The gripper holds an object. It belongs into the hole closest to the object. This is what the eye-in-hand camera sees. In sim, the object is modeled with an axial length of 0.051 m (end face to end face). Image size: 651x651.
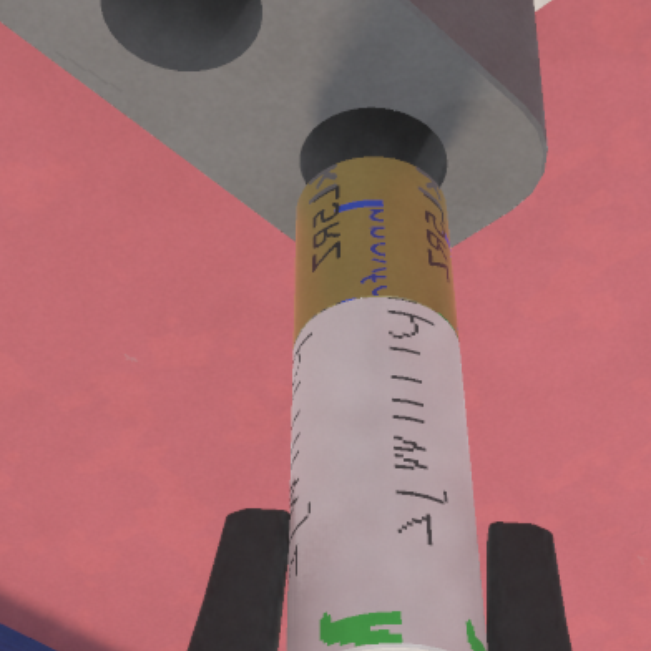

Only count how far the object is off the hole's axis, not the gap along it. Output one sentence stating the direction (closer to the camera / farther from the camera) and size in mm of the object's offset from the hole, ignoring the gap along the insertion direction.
The object is 1.3 mm closer to the camera.
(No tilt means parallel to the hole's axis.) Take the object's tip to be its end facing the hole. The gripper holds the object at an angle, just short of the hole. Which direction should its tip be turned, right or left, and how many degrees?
Right, 3 degrees
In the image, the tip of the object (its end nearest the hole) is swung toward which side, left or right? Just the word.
left
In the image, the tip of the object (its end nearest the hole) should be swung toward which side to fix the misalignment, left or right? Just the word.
right
